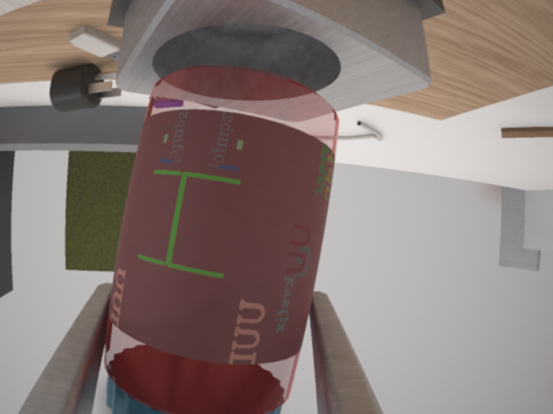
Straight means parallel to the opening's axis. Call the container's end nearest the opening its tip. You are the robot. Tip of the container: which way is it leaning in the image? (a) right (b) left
a
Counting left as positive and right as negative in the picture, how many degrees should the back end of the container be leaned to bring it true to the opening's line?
-8°
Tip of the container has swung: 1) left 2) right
2
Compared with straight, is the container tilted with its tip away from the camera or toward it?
It's tilted with its tip away from the camera.
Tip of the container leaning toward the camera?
No
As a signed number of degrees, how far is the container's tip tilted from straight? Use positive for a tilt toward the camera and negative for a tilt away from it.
-3°
